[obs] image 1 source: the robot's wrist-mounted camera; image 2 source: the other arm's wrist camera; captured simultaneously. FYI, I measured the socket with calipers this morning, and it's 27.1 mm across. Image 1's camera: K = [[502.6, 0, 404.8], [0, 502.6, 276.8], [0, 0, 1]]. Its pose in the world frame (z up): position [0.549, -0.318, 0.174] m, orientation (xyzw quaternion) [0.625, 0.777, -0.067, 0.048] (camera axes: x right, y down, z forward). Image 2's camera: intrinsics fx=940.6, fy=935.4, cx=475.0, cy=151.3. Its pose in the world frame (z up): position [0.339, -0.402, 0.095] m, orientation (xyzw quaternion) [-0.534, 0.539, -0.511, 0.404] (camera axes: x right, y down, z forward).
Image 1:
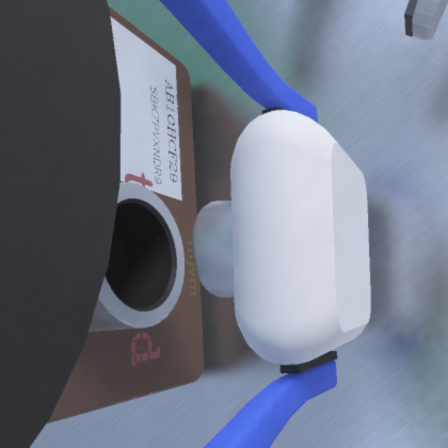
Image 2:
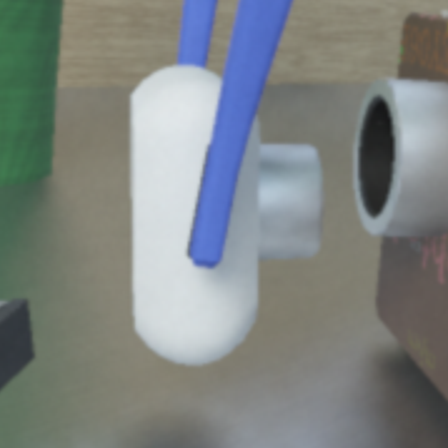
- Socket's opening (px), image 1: (142, 255)
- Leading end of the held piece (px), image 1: (215, 249)
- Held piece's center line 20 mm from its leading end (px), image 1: (286, 246)
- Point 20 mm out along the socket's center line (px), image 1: (214, 248)
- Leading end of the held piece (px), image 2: (312, 200)
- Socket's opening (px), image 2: (375, 156)
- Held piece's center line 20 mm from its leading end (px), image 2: (222, 202)
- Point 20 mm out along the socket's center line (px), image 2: (290, 153)
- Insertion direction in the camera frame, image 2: [0.92, 0.04, 0.40]
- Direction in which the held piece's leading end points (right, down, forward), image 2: [0.93, -0.01, 0.35]
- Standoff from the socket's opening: 14.2 mm
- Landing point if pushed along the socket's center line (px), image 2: (372, 201)
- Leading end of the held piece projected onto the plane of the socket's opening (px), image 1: (168, 254)
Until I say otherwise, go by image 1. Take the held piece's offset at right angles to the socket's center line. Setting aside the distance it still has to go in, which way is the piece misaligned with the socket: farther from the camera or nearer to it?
Farther
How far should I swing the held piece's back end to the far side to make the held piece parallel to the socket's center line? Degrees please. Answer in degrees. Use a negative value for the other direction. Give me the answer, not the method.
-2.8
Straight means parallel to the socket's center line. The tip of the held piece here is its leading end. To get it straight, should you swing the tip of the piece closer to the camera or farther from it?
farther
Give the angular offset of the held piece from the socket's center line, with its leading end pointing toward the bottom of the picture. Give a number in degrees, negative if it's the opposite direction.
-2.5
